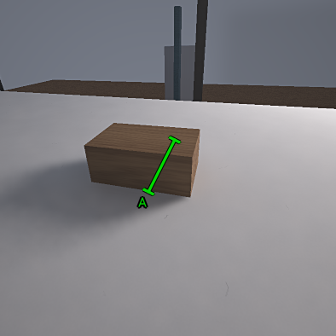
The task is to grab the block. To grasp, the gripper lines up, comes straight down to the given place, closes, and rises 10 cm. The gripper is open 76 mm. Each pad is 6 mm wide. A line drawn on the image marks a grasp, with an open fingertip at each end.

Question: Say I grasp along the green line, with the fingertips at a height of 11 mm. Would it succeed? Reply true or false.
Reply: true
